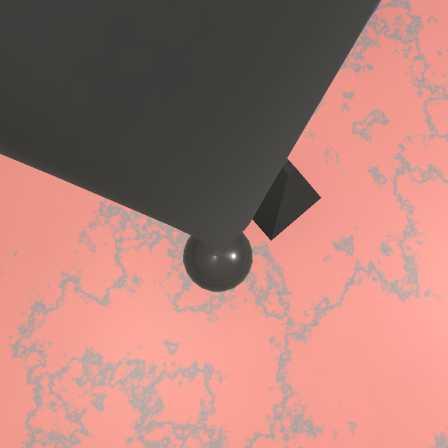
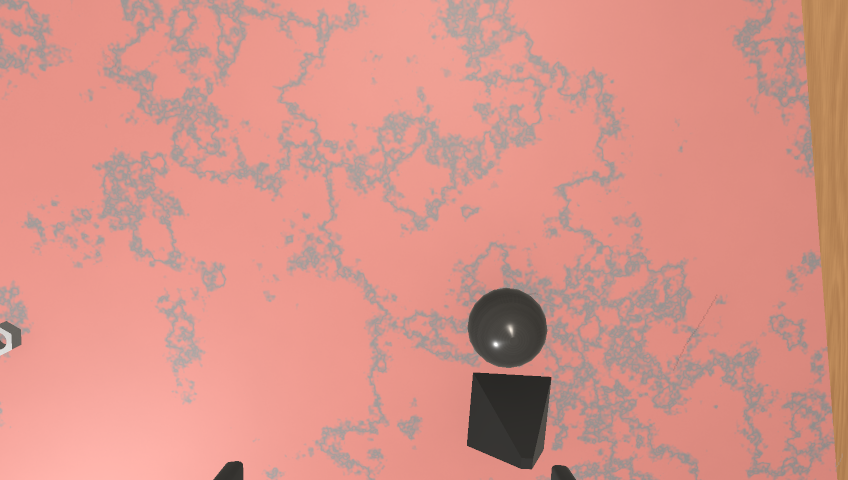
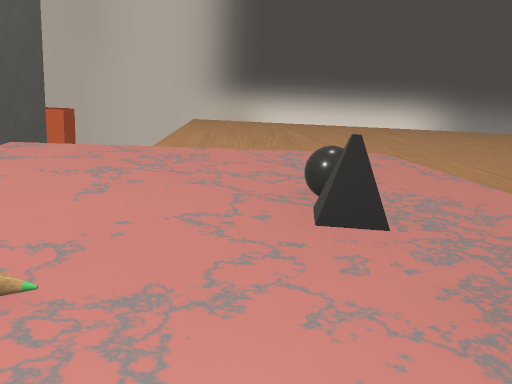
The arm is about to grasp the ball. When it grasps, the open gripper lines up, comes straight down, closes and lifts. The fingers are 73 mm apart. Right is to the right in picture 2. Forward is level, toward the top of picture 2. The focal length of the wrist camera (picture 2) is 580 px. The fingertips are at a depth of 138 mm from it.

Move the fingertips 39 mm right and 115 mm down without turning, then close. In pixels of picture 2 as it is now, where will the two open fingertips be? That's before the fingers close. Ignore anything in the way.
(412, 323) and (580, 326)

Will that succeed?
Yes.
